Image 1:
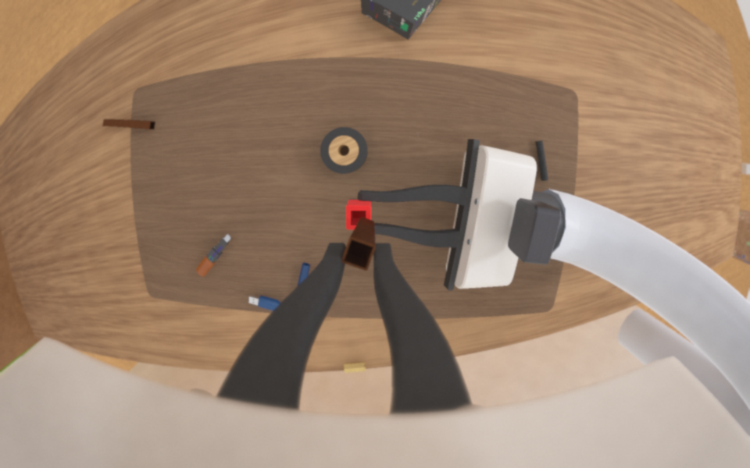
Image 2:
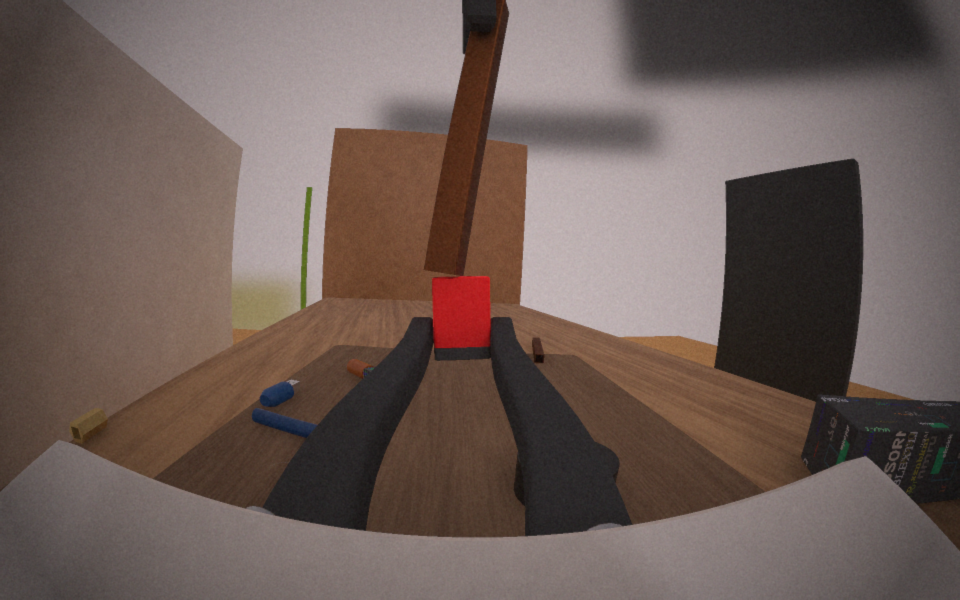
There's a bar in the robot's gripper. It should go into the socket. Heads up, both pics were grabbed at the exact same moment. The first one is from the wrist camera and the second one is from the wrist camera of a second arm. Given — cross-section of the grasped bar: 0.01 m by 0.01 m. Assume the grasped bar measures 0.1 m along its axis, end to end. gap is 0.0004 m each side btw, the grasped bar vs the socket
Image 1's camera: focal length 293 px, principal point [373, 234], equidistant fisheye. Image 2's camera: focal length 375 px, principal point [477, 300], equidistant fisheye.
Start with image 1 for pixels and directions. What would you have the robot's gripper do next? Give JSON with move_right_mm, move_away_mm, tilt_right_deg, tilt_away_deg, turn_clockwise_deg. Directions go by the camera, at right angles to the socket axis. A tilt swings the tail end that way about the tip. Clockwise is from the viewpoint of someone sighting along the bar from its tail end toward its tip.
{"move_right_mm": -5.6, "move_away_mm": -4.3, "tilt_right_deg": 1, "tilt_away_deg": 10, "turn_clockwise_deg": -19}
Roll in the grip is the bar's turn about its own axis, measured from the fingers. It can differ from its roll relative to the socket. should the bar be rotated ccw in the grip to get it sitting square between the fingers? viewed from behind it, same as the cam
yes
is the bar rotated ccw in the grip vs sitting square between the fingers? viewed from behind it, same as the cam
no
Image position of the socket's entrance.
[358, 218]
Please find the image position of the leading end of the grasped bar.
[365, 225]
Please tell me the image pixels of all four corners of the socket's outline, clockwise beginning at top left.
[350, 210], [366, 210], [366, 225], [350, 225]
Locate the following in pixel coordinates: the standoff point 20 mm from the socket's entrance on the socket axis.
[356, 226]
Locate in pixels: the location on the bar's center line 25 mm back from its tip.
[364, 229]
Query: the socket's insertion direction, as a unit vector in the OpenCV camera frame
[0.00, -0.31, 0.95]
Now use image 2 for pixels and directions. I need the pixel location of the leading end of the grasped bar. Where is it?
[443, 273]
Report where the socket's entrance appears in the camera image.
[459, 276]
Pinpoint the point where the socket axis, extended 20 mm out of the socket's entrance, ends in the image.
[458, 214]
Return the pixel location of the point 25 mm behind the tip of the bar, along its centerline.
[457, 193]
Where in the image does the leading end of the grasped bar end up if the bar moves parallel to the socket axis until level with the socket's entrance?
[444, 277]
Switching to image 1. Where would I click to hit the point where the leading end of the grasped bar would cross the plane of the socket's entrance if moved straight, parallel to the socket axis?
[365, 225]
